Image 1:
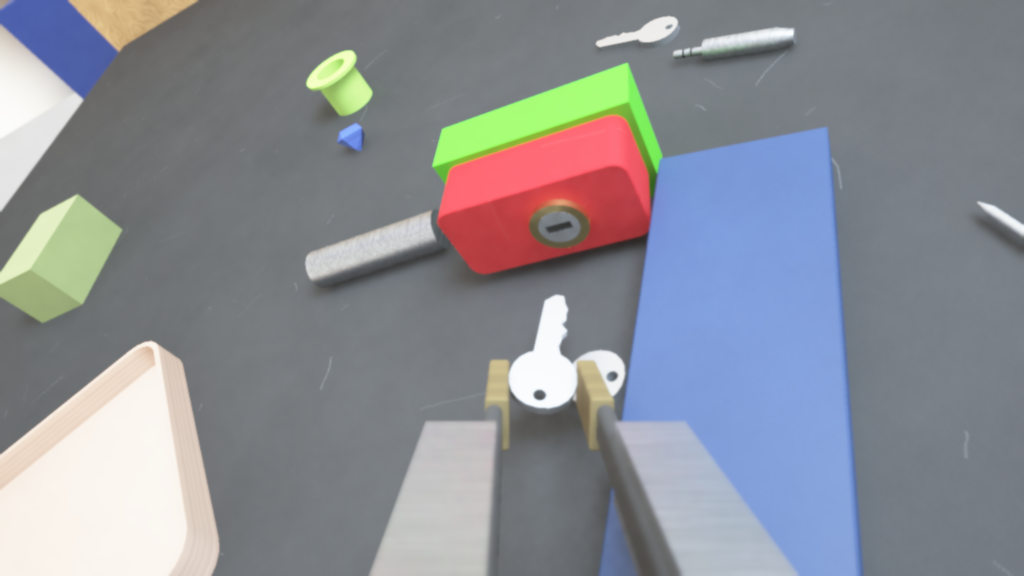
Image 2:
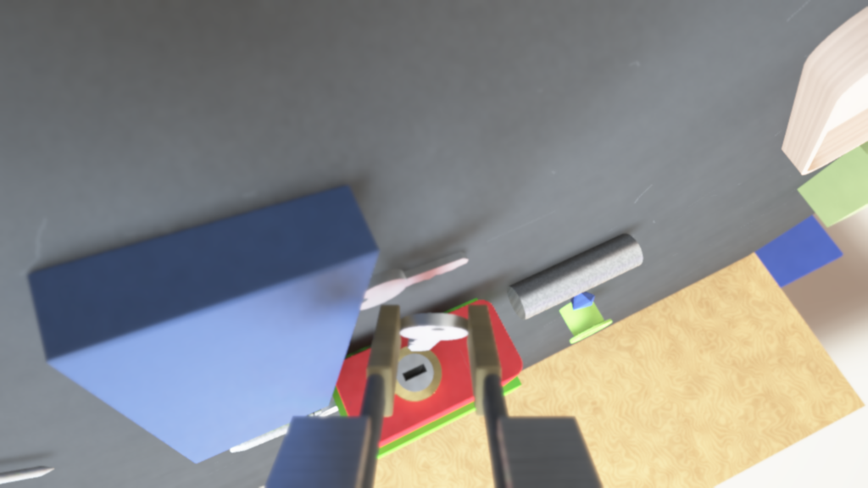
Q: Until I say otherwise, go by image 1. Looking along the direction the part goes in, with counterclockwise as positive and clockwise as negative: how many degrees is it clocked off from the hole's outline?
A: -26°
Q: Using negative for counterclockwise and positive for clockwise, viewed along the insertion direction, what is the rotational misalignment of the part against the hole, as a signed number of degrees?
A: +26°
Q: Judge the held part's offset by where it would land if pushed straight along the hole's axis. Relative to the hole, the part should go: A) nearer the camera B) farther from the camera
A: A
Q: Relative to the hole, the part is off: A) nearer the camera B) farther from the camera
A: B
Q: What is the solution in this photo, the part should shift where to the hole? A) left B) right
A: A
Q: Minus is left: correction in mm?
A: -2 mm
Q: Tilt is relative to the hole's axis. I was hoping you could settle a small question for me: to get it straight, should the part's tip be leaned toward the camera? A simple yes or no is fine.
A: Yes
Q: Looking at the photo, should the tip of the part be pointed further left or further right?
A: It should be pointed further left.
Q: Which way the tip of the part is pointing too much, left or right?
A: It points too much to the right.
